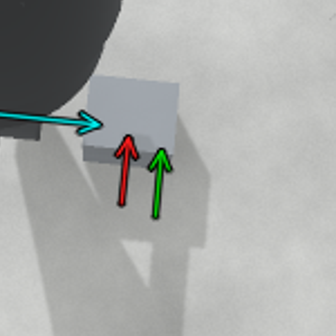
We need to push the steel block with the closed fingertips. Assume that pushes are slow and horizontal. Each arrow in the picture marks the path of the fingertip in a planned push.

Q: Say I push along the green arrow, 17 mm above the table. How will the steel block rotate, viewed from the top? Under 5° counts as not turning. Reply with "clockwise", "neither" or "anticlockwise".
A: anticlockwise

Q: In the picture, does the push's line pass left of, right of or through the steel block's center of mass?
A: Right of it

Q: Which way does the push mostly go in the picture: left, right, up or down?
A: up
